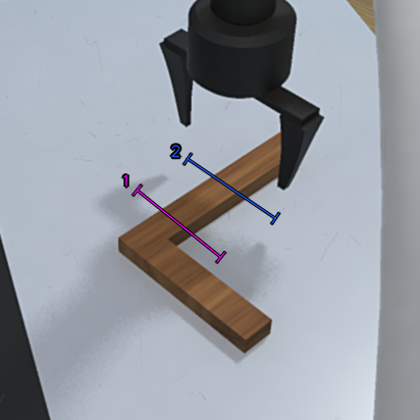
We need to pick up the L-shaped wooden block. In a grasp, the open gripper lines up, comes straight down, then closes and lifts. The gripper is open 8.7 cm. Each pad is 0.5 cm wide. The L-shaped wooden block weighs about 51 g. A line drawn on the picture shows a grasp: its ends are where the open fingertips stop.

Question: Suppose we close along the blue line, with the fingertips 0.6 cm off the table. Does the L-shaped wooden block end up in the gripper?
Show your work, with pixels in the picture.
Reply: Open fingertips: (187, 159) and (275, 218)
Way in: clear.
The fingers overlap it by 0.8 cm from their tips.
Width at the pads: 2.3 cm
Once gripped, the pads press on it head-on.
Weight: about 51 g
Center of mass: (211, 230), 4.8 cm horizontally from the middle of where it's gripped
The pads can hold that.
Answer: Yes.
